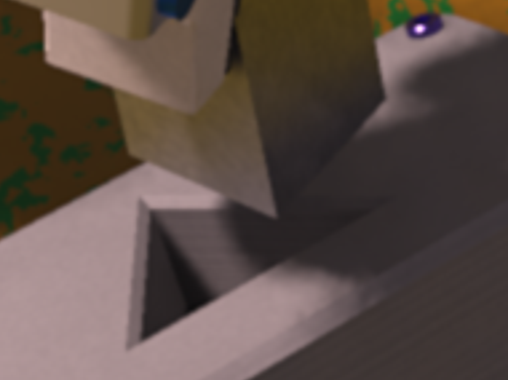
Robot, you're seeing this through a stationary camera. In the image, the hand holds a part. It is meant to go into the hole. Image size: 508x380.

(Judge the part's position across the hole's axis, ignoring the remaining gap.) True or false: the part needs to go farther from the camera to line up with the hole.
True

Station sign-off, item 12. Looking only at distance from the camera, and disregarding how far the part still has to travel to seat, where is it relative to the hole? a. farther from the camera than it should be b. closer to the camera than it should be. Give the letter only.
b

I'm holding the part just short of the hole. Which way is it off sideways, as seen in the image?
Right.

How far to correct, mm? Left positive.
6.9 mm

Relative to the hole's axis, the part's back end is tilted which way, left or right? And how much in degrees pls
right, 6°

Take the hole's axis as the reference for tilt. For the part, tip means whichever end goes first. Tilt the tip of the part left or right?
Right

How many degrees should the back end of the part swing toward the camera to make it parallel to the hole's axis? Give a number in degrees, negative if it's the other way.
3

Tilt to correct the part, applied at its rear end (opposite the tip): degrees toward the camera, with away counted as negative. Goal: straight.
3°

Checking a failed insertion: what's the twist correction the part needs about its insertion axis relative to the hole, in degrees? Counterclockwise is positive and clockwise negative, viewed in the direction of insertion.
-35°

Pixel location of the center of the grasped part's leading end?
(263, 155)

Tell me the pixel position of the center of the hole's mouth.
(220, 244)

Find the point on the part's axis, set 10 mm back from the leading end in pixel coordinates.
(243, 59)

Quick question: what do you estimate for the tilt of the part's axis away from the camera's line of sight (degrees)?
67°

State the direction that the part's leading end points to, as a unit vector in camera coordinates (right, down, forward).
[0.19, 0.89, 0.42]

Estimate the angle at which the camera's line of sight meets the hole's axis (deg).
63°

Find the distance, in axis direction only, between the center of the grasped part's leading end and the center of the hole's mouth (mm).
8.3 mm

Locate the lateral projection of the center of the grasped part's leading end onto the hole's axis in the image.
(194, 172)

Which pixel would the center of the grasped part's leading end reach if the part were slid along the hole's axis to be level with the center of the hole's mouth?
(288, 228)
